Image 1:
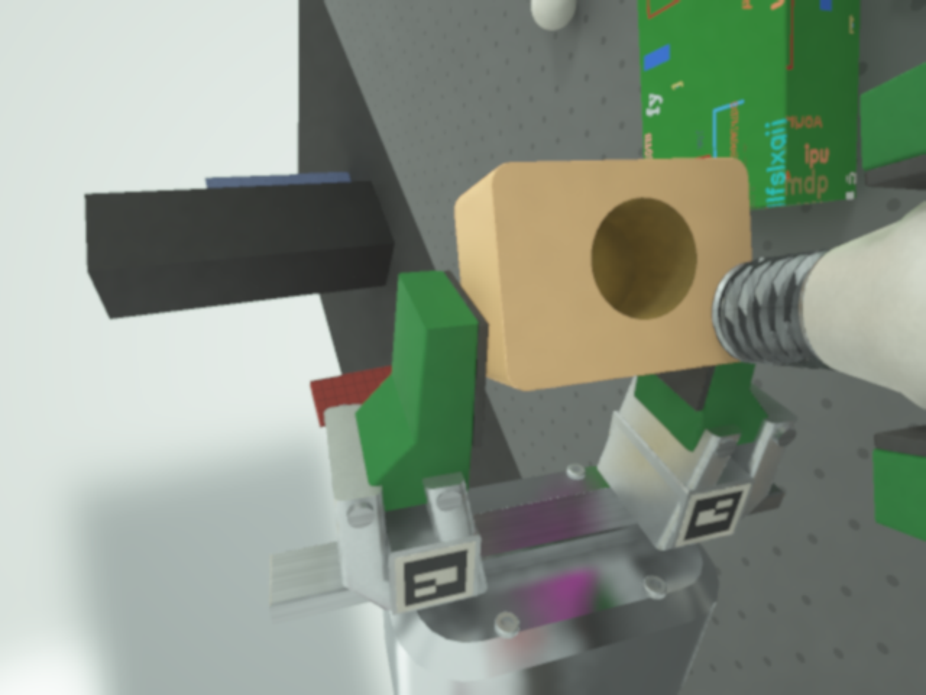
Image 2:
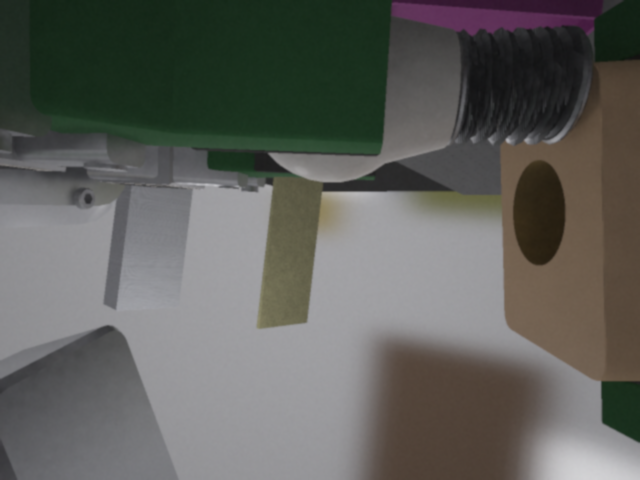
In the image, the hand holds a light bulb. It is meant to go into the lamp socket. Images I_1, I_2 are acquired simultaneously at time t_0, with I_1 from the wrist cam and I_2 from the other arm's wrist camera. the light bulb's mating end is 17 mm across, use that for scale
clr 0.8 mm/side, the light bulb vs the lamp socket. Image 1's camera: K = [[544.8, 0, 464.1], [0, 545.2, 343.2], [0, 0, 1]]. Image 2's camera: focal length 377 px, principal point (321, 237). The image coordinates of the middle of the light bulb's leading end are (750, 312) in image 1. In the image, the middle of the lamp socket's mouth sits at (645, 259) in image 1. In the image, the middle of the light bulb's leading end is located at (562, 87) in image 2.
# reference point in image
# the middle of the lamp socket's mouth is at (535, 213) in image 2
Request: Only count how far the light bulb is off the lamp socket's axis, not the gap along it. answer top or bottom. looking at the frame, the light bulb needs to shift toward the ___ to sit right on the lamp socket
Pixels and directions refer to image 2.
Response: bottom
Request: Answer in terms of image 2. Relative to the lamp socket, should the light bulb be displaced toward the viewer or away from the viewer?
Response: Away from the viewer
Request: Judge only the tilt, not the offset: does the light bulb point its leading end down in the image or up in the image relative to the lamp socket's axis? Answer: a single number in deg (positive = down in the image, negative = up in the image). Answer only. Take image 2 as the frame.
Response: +1
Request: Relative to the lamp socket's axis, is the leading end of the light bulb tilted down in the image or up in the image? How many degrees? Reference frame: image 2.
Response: down, 1°
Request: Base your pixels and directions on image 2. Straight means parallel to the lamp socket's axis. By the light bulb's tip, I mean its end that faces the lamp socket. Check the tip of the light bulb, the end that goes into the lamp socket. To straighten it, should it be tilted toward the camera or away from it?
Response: Away from it
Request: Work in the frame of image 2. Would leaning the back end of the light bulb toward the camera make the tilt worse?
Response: No
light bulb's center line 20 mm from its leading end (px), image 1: (875, 307)
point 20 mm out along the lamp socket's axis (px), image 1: (745, 242)
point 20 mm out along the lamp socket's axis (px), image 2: (420, 217)
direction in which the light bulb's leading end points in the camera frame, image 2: [1.00, 0.00, -0.10]
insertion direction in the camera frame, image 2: [1.00, -0.03, -0.08]
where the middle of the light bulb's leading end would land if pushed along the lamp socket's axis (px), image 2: (565, 87)
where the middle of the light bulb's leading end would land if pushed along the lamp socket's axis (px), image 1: (748, 312)
